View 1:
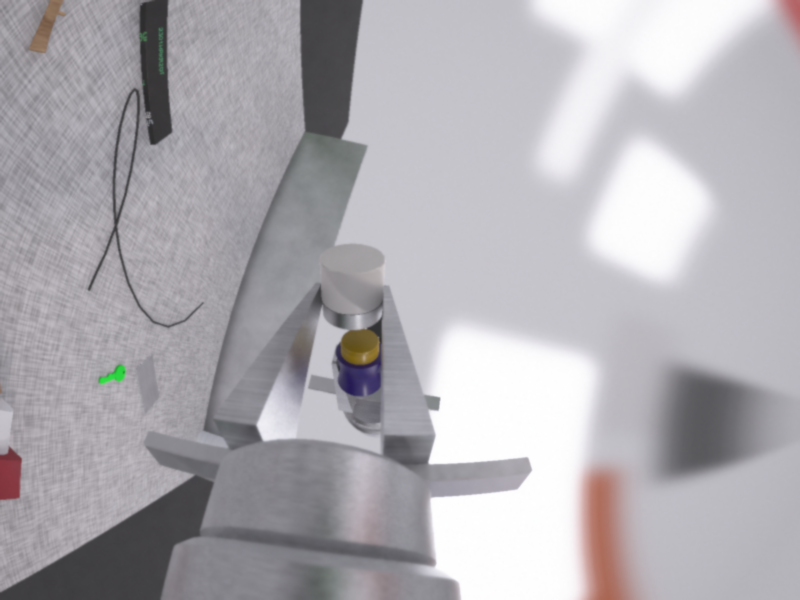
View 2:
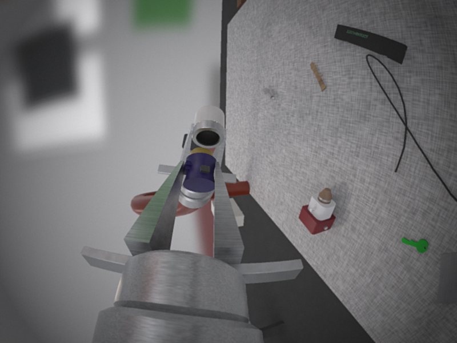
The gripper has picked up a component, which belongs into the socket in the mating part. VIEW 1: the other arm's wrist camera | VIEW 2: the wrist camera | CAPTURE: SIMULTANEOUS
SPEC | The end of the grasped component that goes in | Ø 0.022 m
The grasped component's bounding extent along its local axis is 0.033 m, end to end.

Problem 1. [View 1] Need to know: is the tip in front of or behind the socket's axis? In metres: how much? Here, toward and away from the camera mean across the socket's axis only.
In front, 0.0037 m
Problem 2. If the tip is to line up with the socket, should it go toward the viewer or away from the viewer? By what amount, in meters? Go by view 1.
Away, 0.0037 m
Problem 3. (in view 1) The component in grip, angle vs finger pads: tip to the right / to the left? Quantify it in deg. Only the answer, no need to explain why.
0°
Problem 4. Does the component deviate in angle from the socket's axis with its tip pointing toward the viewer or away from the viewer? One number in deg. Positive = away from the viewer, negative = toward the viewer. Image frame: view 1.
0
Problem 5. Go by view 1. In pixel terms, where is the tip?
(359, 340)
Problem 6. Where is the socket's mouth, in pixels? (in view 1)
(352, 311)
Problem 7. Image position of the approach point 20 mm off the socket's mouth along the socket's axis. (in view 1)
(352, 339)
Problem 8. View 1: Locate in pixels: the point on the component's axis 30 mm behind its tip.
(360, 375)
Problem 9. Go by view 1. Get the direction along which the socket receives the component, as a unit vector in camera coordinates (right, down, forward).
[0.08, -0.82, -0.57]
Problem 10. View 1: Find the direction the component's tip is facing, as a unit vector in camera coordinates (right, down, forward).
[0.08, -0.82, -0.57]
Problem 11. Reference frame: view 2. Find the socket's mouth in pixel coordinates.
(208, 138)
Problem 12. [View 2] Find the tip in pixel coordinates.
(201, 154)
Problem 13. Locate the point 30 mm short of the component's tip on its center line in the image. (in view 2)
(199, 182)
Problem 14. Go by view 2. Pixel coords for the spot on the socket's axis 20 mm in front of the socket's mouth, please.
(206, 154)
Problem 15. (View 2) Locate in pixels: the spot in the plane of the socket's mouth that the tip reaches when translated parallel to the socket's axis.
(203, 140)
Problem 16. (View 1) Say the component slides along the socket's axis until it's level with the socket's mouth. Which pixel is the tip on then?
(360, 315)
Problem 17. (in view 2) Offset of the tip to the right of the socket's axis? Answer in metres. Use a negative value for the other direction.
-0.0047
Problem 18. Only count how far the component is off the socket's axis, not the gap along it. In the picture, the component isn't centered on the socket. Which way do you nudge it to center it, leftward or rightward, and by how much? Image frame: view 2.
Rightward, 4.7 mm
